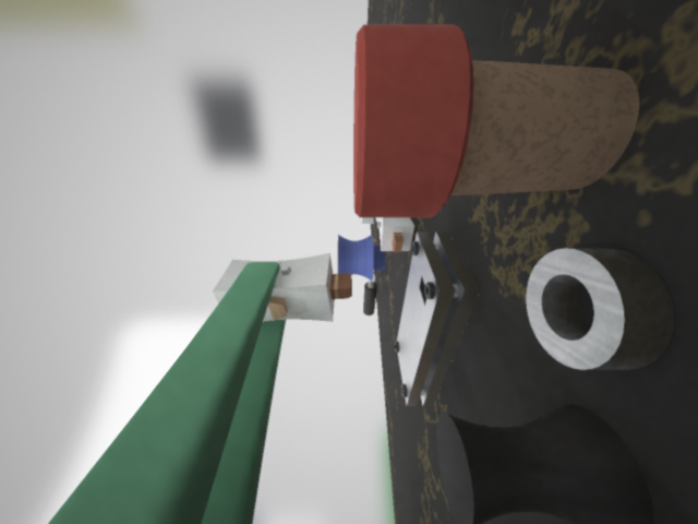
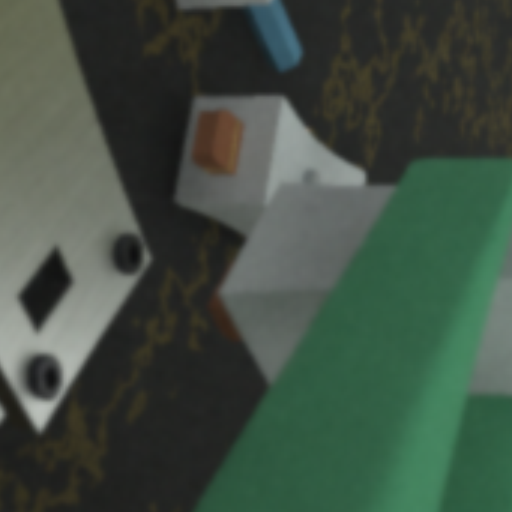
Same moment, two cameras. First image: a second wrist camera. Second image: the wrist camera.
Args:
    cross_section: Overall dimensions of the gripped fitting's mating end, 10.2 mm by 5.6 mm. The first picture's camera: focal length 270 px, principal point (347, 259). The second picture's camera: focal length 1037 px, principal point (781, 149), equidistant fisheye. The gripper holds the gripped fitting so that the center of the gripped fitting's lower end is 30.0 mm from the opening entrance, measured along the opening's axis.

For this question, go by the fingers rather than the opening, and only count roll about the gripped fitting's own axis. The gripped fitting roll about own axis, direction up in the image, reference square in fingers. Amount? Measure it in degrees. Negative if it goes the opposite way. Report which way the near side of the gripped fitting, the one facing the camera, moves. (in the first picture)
0
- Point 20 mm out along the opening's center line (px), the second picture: (155, 297)
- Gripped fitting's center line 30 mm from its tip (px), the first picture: (282, 289)
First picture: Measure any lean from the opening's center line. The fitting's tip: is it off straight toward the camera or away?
Toward, by 4°.
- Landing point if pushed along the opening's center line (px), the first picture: (422, 285)
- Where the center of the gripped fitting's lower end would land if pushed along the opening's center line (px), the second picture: (56, 286)
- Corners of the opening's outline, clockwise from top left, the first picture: (421, 276), (427, 294), (424, 305), (419, 287)
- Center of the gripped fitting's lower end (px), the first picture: (351, 285)
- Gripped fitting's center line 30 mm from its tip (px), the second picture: (430, 288)
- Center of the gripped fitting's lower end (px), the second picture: (225, 298)
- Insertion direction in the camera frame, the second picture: [-1.00, 0.00, 0.00]
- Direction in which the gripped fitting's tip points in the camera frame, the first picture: [1.00, -0.07, -0.07]
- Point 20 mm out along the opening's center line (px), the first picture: (375, 290)
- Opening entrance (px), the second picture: (46, 288)
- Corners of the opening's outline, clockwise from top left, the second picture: (56, 246), (72, 281), (37, 332), (18, 296)
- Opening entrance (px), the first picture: (423, 290)
